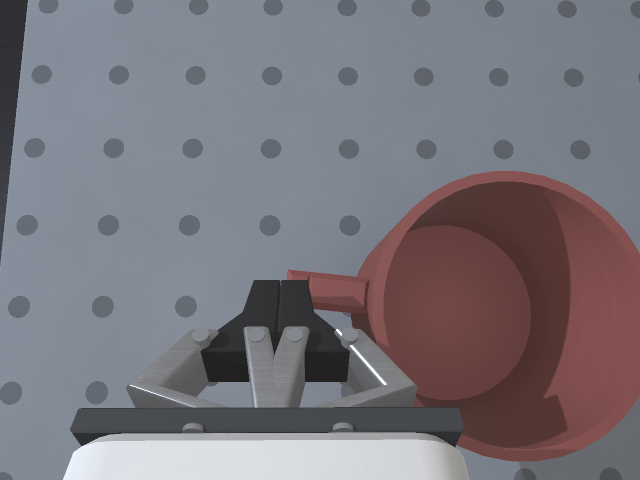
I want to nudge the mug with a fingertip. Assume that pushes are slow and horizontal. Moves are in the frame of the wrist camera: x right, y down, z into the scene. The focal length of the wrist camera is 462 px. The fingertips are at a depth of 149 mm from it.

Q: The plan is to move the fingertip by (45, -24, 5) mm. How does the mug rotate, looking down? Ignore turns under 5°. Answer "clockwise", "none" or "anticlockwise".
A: clockwise

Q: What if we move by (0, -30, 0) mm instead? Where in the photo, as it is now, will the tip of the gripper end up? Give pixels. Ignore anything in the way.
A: (281, 203)

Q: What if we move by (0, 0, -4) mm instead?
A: (280, 297)

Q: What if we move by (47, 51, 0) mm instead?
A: (426, 452)

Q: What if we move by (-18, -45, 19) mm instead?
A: (237, 167)

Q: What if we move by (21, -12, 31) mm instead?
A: (342, 254)

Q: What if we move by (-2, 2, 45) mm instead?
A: (285, 287)
